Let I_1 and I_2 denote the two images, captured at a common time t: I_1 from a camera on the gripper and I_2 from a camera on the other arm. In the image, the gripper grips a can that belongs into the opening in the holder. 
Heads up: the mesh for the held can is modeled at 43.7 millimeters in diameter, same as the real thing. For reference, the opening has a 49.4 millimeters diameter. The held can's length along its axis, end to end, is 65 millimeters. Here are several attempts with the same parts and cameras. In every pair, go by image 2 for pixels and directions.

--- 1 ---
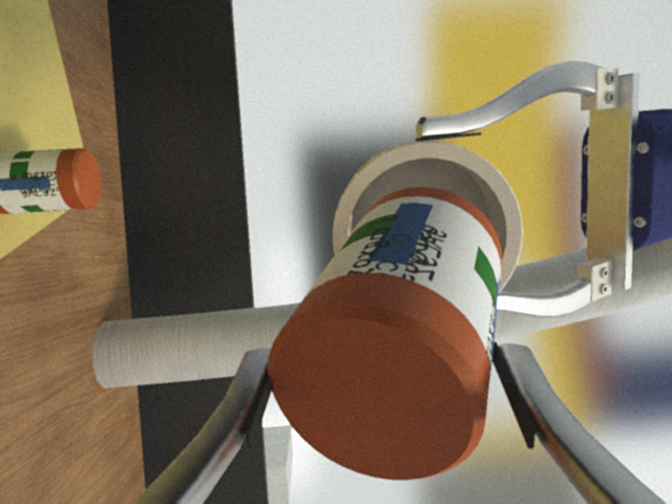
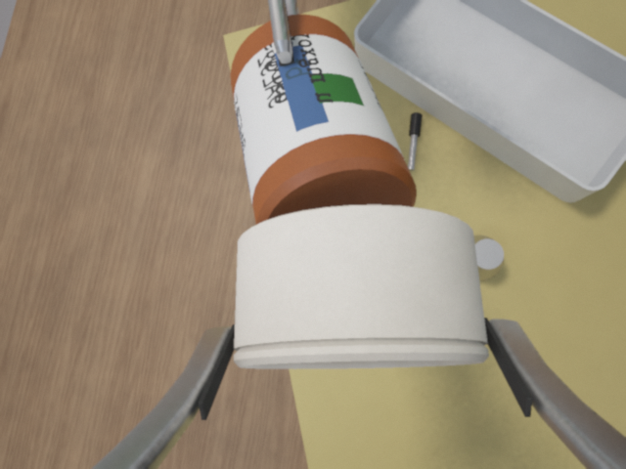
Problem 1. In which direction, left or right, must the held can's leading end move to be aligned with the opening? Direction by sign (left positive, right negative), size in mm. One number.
-3
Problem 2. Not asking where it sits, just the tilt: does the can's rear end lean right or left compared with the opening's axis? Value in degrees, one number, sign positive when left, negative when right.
13
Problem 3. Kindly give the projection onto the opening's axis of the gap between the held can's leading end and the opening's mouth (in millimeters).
7

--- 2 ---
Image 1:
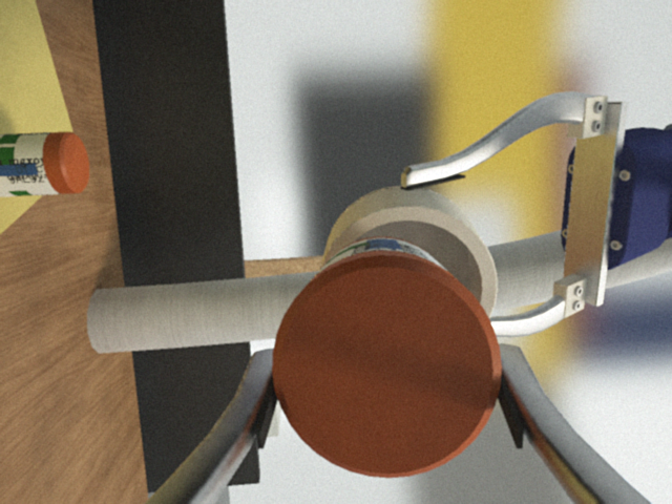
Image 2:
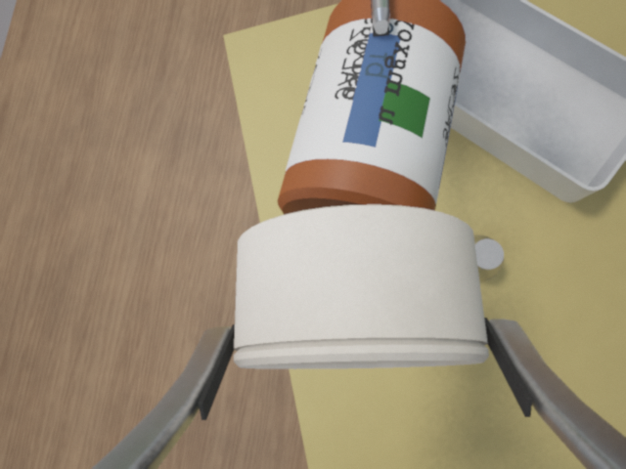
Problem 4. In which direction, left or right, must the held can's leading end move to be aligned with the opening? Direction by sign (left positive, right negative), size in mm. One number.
-1
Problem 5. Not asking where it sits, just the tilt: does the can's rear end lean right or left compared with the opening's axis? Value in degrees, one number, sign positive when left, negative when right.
-15
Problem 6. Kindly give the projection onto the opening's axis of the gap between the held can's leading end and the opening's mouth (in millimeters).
8

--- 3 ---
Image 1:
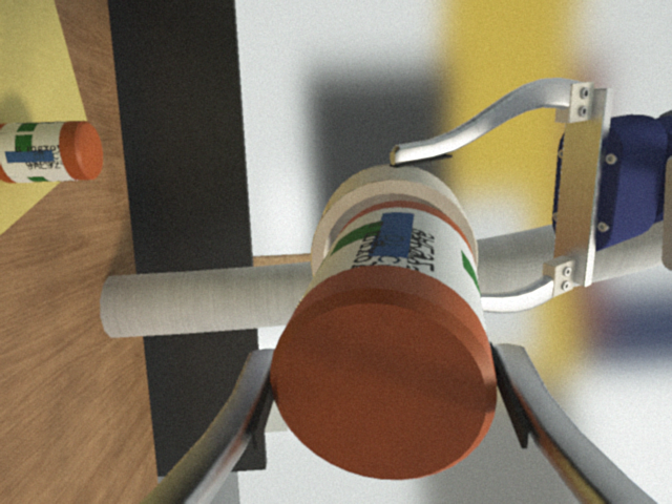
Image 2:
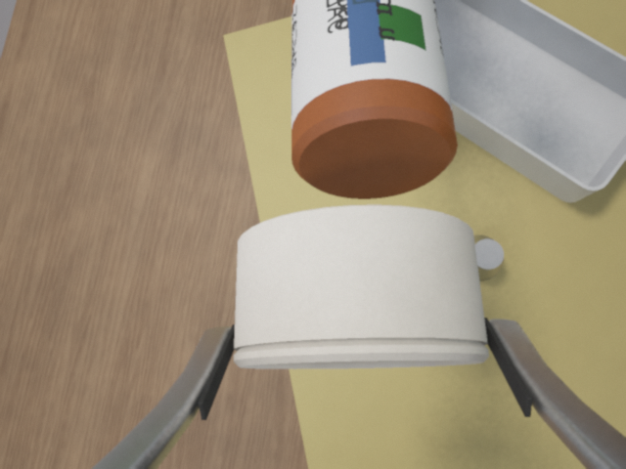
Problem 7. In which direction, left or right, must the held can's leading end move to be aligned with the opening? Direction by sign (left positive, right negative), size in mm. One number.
6
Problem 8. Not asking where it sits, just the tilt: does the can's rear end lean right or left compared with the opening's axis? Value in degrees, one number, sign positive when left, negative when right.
0
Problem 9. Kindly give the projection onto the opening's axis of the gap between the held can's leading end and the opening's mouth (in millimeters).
21
